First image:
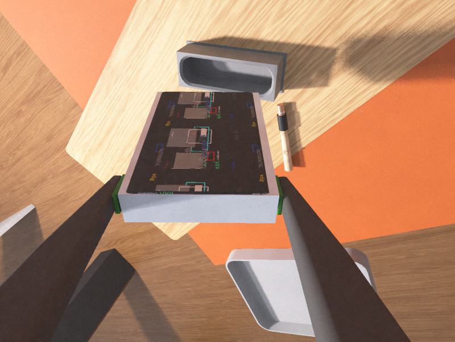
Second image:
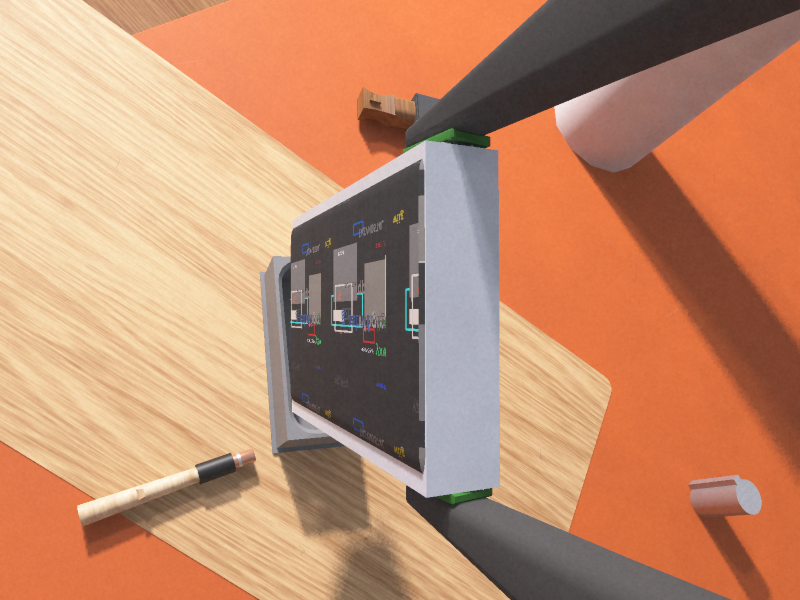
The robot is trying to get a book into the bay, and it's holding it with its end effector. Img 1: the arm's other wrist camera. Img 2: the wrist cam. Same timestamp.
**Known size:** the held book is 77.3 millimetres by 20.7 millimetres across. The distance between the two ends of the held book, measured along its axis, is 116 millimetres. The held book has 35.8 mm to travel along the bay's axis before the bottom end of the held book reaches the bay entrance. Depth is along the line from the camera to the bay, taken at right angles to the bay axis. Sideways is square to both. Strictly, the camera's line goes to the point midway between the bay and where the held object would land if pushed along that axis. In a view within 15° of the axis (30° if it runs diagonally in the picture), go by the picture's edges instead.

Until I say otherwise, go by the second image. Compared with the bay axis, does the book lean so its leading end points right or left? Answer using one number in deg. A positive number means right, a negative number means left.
-4
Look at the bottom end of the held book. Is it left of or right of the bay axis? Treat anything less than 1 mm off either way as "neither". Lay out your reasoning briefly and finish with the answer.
Leading end at (314, 314), bay at (312, 342)
Gap along the axis ≈ 35.8 mm
Pushed straight in, it lands at (294, 341)
Its miss has a component of 17.9 px left
Scale that way ≈ 2.14 px/mm
Offset = 17.9 / 2.14 = 8.4 mm
Final answer: left
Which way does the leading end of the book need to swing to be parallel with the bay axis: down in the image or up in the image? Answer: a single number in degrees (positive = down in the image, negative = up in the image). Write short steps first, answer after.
Leading end at (314, 314)
50 mm back along its center line: (358, 314)
If it were straight, that would be at (353, 261)
The difference has a component of 47.9 px down in the image
At about 2.77 px/mm, that's 47.9 / 2.77 = 17.3 mm
Its tail end leans asin(17.3 / 50) = 20° that way, so its leading end points up in the image
Final answer: 20
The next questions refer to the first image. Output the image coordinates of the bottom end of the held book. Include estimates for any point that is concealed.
(207, 103)
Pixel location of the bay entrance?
(224, 76)
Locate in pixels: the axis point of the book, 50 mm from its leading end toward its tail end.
(204, 137)
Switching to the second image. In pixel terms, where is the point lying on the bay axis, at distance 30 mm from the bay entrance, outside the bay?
(330, 320)
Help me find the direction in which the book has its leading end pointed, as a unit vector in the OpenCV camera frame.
[-0.41, 0.02, 0.91]
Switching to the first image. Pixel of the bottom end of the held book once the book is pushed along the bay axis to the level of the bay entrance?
(223, 85)
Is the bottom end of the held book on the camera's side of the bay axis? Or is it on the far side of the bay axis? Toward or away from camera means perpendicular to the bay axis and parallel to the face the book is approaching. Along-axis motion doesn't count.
far side
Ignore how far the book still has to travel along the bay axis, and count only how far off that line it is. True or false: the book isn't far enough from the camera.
False
